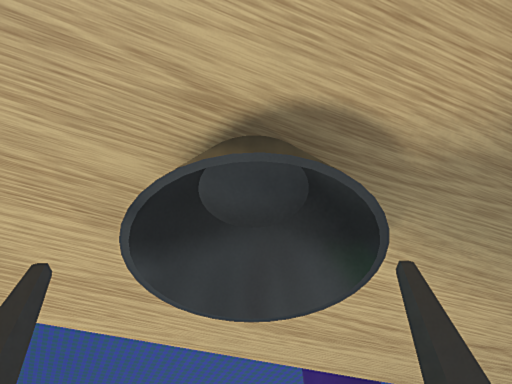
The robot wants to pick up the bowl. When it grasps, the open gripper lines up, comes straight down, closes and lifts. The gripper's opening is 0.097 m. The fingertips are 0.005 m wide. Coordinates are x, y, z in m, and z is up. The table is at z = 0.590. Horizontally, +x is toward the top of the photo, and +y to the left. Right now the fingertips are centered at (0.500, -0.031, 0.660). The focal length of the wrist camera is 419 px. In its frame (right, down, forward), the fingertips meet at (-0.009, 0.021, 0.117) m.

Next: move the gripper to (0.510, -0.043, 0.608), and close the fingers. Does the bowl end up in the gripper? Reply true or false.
false

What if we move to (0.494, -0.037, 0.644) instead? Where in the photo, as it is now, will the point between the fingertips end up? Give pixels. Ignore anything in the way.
(245, 234)

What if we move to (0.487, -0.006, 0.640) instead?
(153, 240)

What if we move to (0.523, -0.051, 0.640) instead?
(296, 155)
